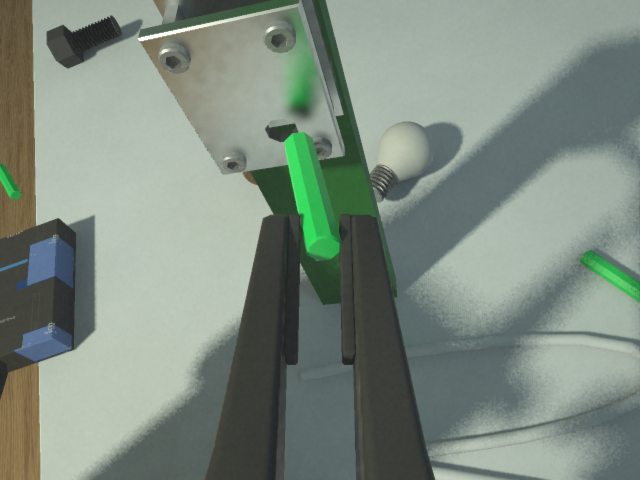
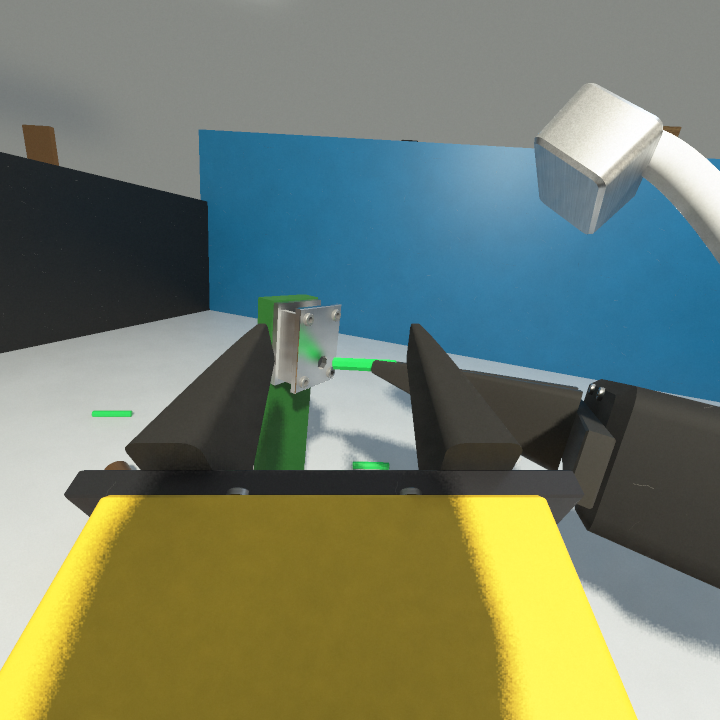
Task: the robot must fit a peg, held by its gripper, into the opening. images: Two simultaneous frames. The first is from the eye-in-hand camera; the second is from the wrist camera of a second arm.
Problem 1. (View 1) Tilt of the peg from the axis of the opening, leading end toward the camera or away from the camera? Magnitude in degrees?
Away, 14 degrees
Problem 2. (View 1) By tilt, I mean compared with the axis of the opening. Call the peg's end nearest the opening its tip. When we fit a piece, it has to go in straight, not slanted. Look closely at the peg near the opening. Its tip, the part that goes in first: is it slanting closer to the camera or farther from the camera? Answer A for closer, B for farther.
B
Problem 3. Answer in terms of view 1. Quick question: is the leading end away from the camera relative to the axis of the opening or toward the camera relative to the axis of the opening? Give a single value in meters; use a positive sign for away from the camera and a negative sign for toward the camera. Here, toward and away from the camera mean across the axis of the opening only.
-0.001
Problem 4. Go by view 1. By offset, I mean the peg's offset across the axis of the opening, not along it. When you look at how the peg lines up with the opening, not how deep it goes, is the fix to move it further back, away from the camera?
Yes
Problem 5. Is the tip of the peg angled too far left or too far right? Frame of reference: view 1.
Too far left
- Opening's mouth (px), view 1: (281, 130)
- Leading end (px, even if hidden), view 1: (298, 143)
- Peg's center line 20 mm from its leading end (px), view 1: (311, 197)
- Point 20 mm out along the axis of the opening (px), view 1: (278, 197)
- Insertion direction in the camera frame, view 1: [0.00, -0.85, 0.53]
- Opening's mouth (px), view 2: (322, 362)
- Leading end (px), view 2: (334, 363)
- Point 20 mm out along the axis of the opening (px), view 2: (351, 372)
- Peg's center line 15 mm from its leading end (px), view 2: (359, 364)
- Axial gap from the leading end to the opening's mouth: 0.005 m
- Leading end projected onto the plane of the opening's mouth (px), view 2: (327, 361)
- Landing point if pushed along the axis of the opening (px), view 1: (299, 127)
